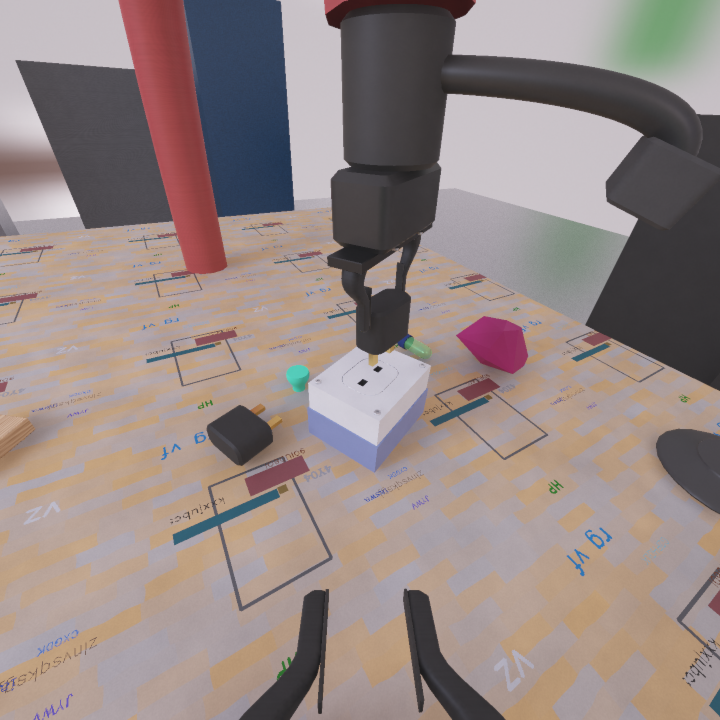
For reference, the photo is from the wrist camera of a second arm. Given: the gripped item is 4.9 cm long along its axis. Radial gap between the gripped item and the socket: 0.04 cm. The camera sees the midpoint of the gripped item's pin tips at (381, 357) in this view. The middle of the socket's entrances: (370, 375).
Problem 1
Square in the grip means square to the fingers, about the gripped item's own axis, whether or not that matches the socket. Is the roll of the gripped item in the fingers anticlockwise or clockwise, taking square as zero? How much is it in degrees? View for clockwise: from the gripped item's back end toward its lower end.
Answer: 7° clockwise
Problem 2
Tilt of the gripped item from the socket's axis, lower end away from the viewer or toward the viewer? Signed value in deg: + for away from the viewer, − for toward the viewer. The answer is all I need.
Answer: 0
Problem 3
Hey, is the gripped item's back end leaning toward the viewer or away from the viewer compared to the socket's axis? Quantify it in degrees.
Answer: 0°
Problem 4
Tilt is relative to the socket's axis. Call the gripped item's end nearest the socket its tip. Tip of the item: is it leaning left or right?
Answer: Right.
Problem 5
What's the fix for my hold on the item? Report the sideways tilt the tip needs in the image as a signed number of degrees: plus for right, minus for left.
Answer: -2°
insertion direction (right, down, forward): [-0.04, 0.80, 0.59]
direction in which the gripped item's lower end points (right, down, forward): [0.00, 0.81, 0.59]
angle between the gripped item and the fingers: 1°
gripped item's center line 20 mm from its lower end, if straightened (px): (383, 335)
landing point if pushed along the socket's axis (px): (379, 376)
